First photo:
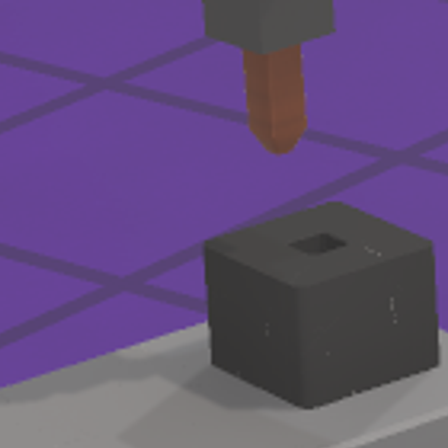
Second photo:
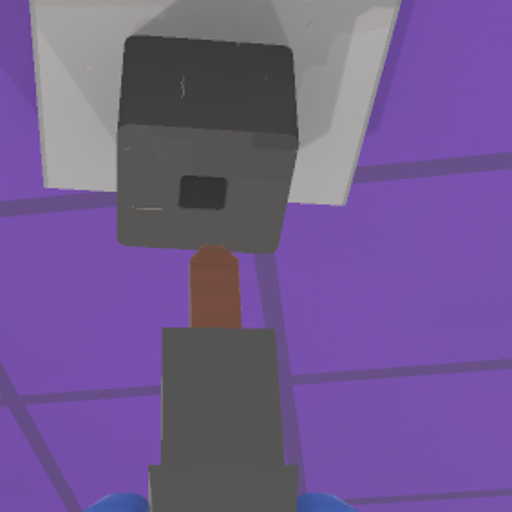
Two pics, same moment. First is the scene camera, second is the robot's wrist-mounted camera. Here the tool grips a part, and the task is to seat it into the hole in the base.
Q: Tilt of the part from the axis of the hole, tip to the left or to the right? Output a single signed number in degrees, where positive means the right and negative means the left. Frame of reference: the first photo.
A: 0.9
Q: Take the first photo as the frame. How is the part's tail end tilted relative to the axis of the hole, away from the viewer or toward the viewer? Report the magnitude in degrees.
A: 1.2° away
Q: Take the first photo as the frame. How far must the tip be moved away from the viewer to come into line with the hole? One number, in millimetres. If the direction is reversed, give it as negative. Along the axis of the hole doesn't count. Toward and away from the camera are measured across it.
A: 1
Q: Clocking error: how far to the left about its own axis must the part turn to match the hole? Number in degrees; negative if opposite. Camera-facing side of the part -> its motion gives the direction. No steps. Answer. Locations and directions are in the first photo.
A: 1.9
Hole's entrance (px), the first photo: [317, 243]
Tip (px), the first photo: [279, 151]
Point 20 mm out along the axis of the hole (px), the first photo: [306, 60]
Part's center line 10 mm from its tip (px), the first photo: [272, 58]
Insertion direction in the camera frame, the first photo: [0.04, 0.89, 0.46]
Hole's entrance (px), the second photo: [202, 193]
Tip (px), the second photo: [212, 251]
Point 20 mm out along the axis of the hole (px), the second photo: [201, 349]
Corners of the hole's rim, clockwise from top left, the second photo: [181, 176], [227, 178], [223, 211], [178, 208]
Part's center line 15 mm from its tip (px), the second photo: [216, 381]
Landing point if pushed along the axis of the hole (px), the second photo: [212, 170]
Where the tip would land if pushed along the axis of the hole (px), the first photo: [286, 250]
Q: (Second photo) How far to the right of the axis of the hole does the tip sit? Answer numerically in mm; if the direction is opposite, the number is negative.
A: 1
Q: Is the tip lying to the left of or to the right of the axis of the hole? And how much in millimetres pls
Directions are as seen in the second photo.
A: 1 mm right
